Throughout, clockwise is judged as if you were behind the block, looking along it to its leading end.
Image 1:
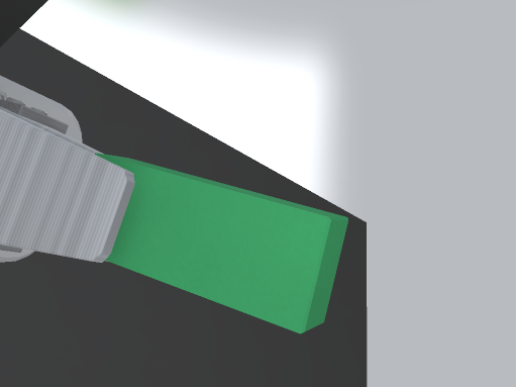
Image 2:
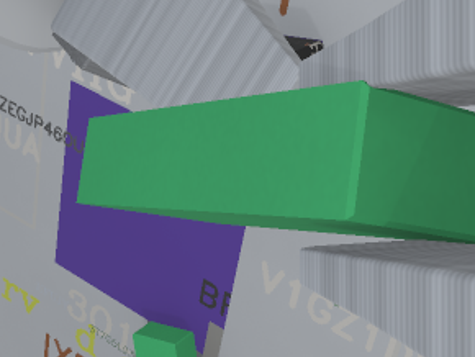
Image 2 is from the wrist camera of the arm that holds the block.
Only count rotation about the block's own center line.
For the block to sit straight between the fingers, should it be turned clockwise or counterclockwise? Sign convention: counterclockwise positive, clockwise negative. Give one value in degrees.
9
